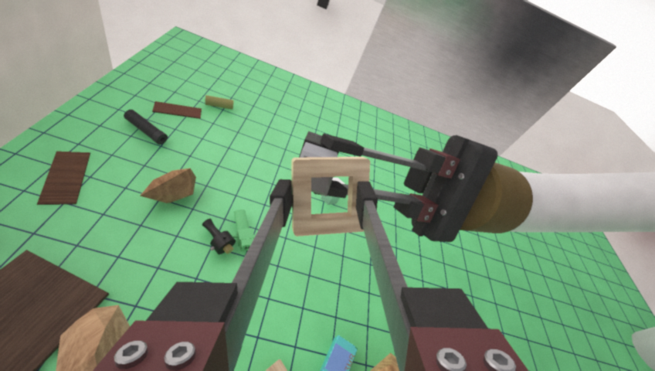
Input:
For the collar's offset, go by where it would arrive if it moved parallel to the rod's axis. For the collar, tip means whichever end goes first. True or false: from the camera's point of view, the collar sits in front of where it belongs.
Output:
False
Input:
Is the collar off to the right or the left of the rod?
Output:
It's off to the right.
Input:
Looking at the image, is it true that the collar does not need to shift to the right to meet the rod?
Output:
Yes
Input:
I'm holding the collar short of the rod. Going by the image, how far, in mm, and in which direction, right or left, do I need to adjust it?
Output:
9 mm, left
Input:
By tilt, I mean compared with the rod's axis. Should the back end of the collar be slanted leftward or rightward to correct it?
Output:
It should be slanted leftward.
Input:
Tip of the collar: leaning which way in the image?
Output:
Left
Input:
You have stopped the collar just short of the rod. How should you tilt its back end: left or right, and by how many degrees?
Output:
Left, 13°
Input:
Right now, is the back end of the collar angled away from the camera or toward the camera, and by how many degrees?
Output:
Toward the camera, 5 degrees
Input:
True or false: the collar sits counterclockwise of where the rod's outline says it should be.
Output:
True.
